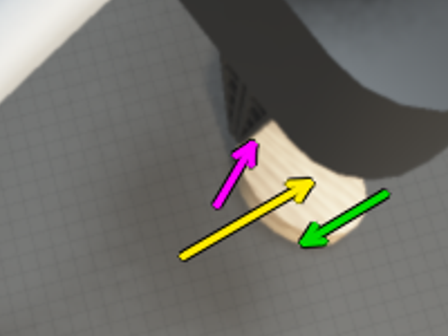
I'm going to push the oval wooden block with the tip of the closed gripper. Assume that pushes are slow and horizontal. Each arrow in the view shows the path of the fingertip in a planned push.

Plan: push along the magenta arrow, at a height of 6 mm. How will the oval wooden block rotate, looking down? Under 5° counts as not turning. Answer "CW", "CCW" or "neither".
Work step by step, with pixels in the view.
The push goes from (217, 205) to (252, 144).
In the view, it goes mostly up.
The center of mass is at (297, 181). Projected to the push's height, it's at (294, 186).
The push's line passes left of the center of mass.
Pushing up, left of the center of mass, turns it clockwise.
Answer: CW
